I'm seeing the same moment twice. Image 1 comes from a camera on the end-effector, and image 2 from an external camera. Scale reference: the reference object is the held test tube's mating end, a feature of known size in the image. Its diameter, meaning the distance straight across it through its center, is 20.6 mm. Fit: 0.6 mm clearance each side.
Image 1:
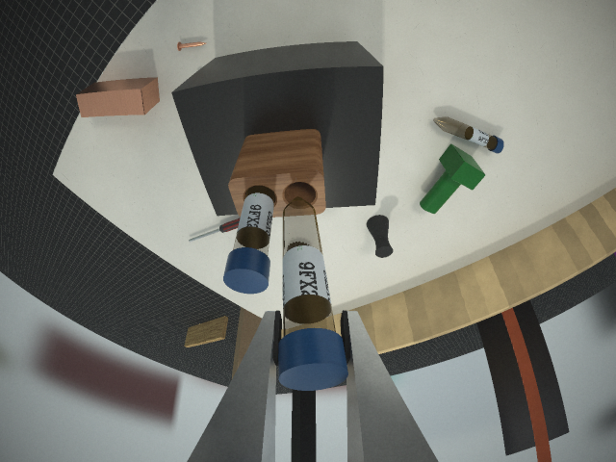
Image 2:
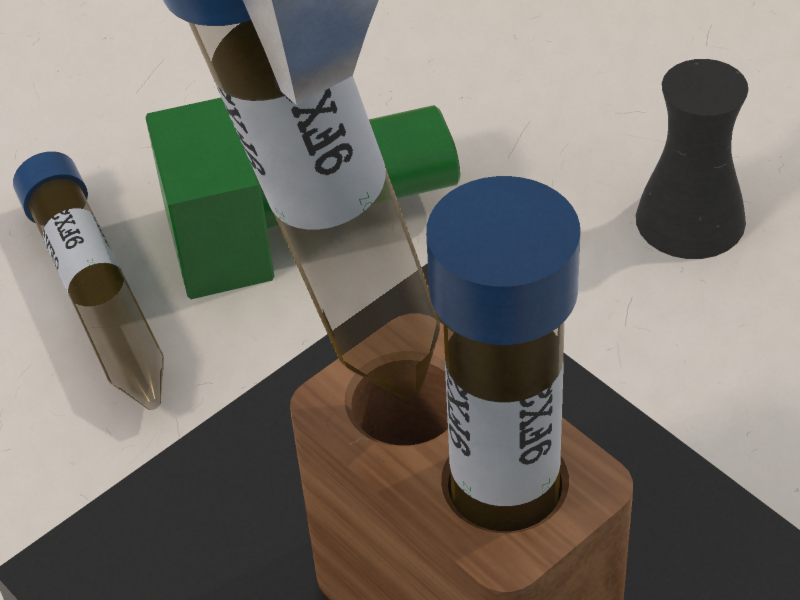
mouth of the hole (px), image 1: (300,195)
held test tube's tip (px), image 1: (297,199)
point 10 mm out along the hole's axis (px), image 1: (299,205)
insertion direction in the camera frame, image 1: [0.00, -0.73, 0.69]
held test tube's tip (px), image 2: (409,388)
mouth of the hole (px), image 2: (405,397)
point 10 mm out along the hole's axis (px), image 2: (403,365)
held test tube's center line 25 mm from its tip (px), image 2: (378,311)
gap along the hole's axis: 4 mm
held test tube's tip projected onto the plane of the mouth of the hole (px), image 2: (410,401)
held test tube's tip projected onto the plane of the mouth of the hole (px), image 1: (298,196)

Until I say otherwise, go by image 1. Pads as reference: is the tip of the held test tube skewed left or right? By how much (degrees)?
4° left

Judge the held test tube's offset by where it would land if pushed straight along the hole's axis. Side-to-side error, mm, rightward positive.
-1 mm

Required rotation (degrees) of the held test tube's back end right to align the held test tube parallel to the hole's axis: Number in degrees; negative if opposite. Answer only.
-4

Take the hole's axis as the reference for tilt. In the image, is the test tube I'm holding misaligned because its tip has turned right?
No

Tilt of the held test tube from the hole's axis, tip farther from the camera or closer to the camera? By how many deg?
10° farther

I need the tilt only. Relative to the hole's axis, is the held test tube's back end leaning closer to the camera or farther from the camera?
closer

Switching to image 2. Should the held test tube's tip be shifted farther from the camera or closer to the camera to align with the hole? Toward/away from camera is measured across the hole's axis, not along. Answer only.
farther

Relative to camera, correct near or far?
Far
